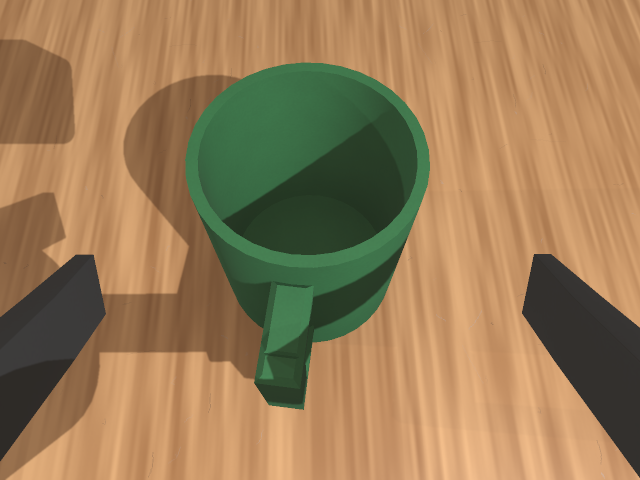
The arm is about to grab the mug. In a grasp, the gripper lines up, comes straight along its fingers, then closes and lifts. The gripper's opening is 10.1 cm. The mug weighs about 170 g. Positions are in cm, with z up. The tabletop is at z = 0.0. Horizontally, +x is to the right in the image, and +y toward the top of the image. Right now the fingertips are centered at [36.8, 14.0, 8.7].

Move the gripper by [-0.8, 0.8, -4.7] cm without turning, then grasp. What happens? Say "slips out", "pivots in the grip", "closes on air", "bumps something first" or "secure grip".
secure grip

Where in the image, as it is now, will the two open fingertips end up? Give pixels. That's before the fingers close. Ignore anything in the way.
[136, 312] and [445, 311]

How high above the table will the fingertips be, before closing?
4.0 cm

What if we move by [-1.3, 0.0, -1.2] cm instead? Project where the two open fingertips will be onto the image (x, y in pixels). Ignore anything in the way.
[68, 301] and [460, 300]

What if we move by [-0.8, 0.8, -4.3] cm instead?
[132, 307] and [446, 306]

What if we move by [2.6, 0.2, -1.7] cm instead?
[221, 300] and [596, 299]

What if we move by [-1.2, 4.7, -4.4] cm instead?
[140, 203] and [424, 203]
